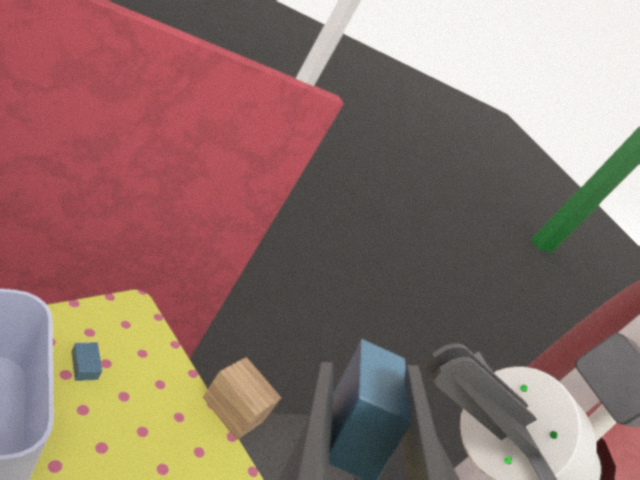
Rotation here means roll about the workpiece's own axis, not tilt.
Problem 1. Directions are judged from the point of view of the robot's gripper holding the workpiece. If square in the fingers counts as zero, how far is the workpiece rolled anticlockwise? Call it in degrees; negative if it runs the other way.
-24
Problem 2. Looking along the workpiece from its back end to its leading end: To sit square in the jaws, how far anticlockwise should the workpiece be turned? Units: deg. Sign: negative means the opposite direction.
24
